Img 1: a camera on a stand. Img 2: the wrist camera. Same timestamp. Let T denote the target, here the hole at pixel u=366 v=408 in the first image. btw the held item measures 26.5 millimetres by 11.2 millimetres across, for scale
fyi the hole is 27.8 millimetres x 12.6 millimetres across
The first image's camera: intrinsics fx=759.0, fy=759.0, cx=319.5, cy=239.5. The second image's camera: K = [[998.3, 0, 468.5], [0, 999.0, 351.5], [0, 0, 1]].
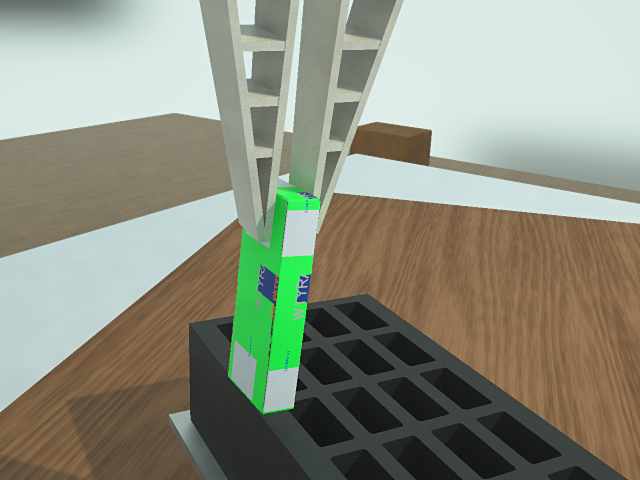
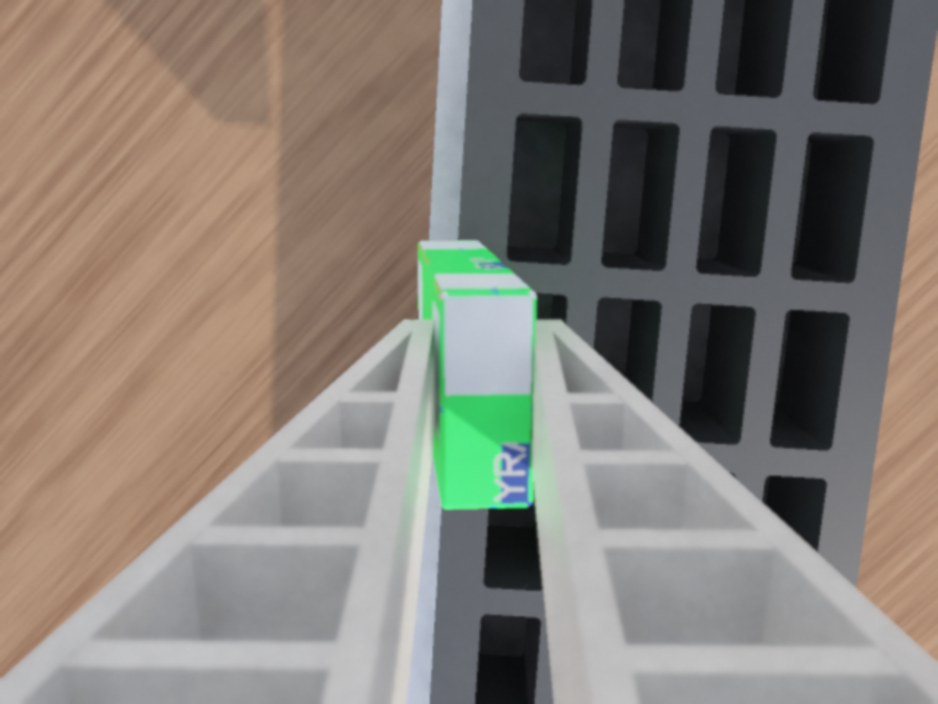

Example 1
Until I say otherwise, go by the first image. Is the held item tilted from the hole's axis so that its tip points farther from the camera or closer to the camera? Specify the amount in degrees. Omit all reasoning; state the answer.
Closer, 2 degrees

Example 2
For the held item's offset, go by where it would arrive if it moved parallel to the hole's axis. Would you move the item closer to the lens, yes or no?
No

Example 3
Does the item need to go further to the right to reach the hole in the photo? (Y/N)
Y

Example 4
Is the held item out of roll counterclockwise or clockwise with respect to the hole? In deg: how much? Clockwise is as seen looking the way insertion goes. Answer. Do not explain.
Counterclockwise, 3 degrees

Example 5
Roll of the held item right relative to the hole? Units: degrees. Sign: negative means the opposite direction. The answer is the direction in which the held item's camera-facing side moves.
3

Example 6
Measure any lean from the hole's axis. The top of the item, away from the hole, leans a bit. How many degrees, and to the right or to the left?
5° to the right

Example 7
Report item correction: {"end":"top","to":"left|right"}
{"end":"top","to":"left"}

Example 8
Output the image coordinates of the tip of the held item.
x=259, y=392

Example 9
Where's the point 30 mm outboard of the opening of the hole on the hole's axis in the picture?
x=371, y=327

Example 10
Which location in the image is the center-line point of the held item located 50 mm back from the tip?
x=276, y=245

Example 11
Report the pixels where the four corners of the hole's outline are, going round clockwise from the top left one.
x=330, y=393, x=361, y=386, x=404, y=425, x=371, y=434

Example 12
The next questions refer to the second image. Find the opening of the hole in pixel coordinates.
x=623, y=369

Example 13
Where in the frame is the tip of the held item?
x=449, y=312

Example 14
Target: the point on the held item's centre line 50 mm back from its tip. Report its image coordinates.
x=473, y=370

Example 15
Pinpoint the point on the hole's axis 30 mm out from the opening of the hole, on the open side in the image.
x=649, y=406

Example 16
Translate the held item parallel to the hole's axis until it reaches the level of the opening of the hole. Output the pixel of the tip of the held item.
x=450, y=305

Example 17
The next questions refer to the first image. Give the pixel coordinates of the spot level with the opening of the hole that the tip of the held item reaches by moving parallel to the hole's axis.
x=259, y=415

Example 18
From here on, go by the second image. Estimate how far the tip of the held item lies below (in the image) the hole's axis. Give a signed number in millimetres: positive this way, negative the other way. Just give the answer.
-12.5
